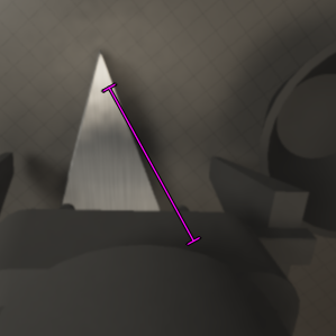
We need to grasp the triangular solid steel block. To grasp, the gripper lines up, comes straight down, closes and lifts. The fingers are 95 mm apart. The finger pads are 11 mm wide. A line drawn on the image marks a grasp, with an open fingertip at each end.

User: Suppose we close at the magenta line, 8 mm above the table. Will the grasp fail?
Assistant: Yes
